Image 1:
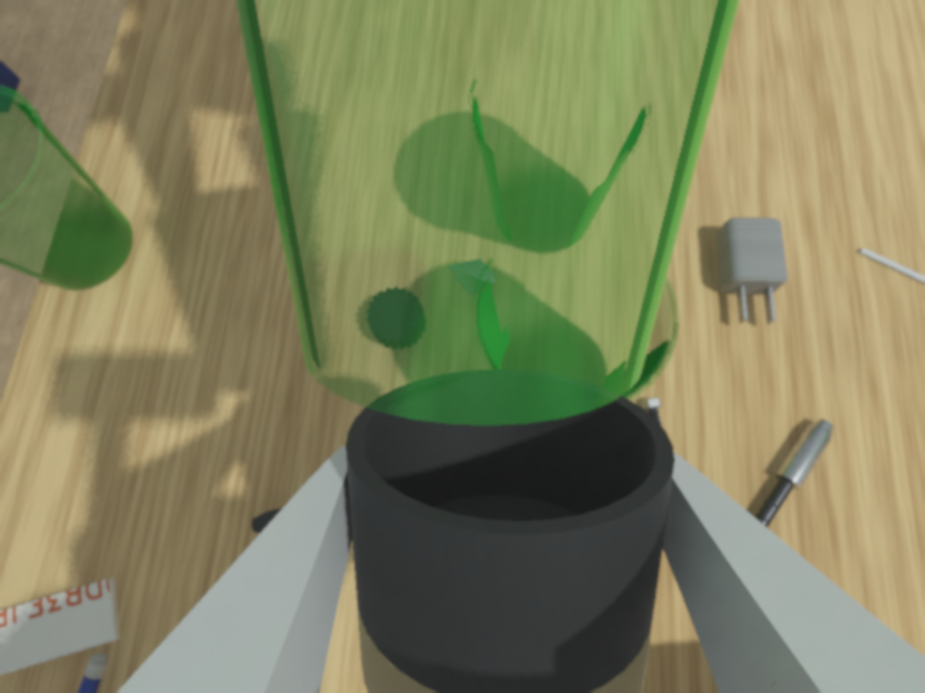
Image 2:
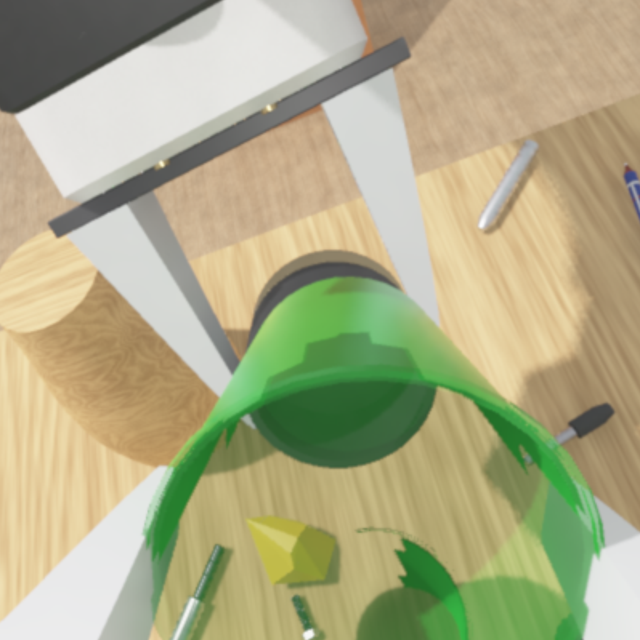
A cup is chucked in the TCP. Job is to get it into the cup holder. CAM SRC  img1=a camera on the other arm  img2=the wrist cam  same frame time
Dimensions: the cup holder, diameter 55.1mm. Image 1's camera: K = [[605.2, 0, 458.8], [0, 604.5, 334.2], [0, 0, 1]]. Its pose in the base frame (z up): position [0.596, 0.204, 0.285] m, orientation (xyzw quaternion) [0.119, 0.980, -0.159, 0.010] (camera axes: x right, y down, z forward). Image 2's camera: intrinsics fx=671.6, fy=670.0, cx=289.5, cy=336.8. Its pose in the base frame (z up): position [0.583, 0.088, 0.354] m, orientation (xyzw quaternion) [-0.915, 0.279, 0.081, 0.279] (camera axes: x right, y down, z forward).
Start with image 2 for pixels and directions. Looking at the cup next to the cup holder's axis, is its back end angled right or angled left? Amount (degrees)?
Left, 2°
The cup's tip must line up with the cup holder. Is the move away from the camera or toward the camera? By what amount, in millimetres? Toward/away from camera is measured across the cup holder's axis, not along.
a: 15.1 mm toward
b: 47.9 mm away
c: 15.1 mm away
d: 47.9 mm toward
c
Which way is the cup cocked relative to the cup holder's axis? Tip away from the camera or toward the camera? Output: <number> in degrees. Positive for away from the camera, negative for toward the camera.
+1
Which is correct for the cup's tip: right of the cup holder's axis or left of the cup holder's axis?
Right
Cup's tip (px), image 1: [472, 344]
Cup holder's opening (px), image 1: [507, 431]
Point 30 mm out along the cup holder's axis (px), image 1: [511, 280]
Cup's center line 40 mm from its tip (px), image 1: [481, 69]
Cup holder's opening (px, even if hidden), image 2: [339, 384]
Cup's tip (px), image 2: [347, 369]
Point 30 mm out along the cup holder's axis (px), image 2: [345, 431]
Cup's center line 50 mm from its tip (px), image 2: [357, 467]
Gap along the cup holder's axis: 23.1 mm
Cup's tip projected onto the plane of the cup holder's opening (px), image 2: [341, 338]
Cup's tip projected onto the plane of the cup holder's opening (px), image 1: [471, 470]
